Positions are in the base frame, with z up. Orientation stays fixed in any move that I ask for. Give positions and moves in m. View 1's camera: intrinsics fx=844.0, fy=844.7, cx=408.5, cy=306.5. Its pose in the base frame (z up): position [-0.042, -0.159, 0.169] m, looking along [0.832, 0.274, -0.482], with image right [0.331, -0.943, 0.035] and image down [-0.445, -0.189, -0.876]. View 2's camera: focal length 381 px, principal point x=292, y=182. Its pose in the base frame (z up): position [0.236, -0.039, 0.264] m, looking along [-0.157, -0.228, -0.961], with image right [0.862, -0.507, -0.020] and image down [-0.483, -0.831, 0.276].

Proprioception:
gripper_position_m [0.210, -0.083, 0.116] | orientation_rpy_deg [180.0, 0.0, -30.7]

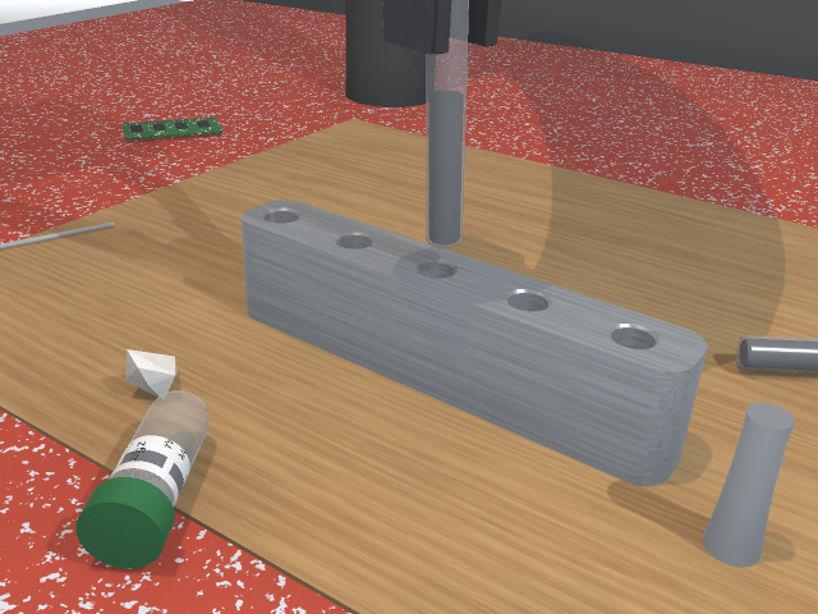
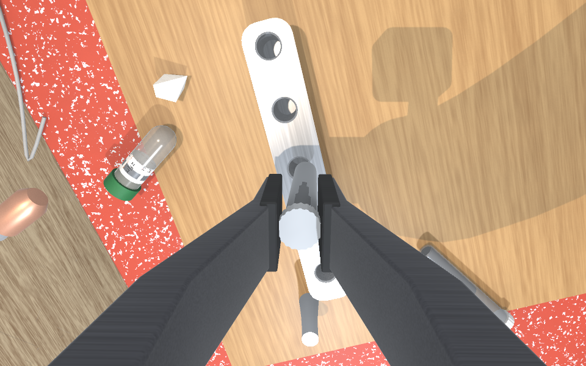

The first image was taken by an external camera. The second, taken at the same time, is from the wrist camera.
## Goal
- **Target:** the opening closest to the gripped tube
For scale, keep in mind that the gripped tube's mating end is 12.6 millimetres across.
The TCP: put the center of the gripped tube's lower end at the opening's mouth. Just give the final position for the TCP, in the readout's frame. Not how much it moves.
[0.207, -0.082, 0.107]
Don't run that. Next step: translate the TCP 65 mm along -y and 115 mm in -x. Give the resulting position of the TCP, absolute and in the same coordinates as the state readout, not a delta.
[0.095, -0.148, 0.116]
